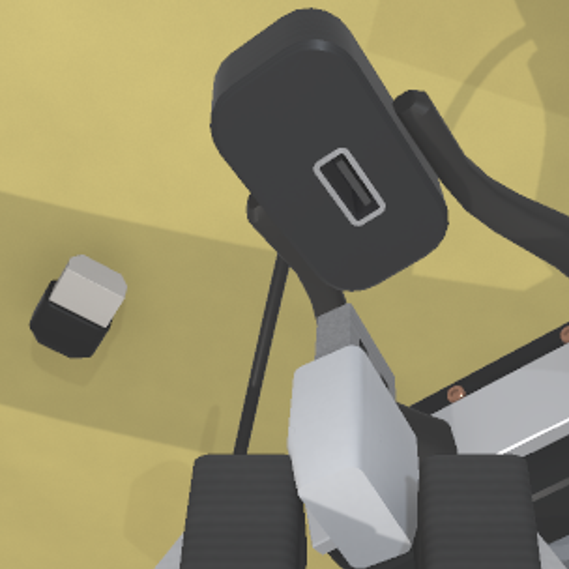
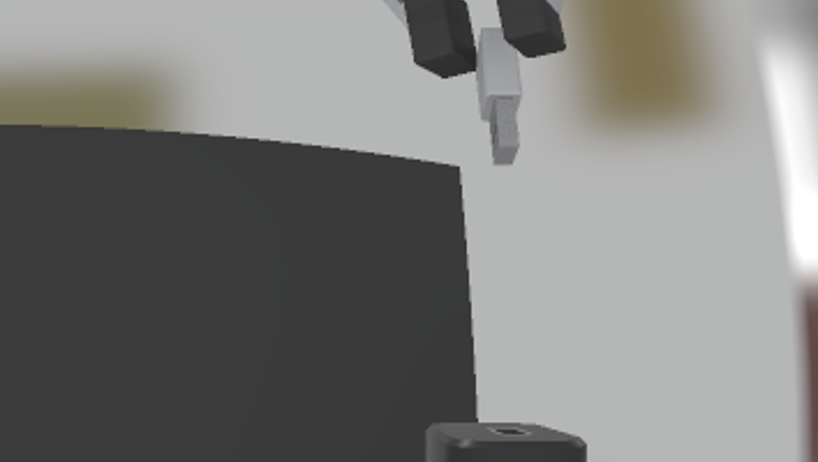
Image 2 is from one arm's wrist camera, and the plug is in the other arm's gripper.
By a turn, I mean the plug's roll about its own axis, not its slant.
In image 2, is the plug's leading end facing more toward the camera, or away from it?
Toward

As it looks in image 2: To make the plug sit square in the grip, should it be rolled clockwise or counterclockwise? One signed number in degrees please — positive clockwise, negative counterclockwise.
-27

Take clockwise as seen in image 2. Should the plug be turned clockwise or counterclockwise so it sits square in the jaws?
Counterclockwise

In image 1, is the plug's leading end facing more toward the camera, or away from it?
Away
